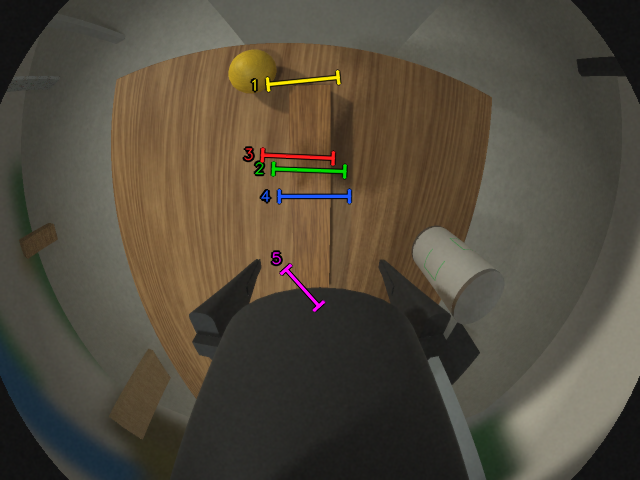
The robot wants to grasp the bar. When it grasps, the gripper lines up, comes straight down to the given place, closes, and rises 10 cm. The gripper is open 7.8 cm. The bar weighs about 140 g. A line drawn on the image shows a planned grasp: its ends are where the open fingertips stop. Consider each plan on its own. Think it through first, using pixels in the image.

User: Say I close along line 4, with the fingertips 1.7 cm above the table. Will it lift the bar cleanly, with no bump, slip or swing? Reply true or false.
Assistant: Open fingertips: [279, 196] and [349, 196]
Way in: clear.
The fingers overlap it by 0.4 cm from their tips.
Width at the pads: 4.2 cm
Once gripped, the pads press on it head-on.
Weight: about 140 g
Center of mass: [311, 198], 0.5 cm horizontally from the middle of where it's gripped
The pads can hold that.
Answer: true

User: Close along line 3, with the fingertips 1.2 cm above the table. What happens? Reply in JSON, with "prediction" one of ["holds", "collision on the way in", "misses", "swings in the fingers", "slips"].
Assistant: Open fingertips: [262, 155] and [333, 158]
Way in: clear.
The fingers overlap it by 0.9 cm from their tips.
Width at the pads: 4.3 cm
Once gripped, the pads press on it about 10° from head-on.
Weight: about 140 g
Center of mass: [311, 198], 4.8 cm horizontally from the middle of where it's gripped
The pads can hold that.
Answer: {"prediction": "holds"}
